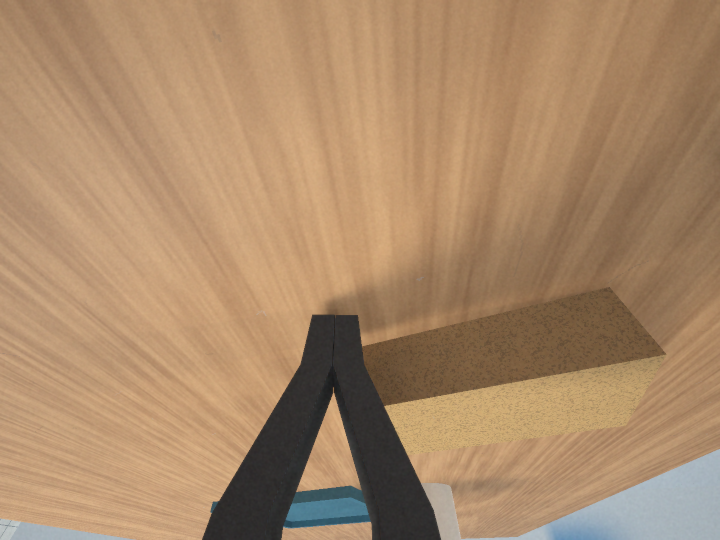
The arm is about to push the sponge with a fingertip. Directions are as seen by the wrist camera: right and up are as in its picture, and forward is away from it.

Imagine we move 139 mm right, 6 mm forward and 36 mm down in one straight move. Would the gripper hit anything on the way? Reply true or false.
true

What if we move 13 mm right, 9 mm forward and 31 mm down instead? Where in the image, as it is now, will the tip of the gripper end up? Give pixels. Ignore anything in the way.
(365, 395)
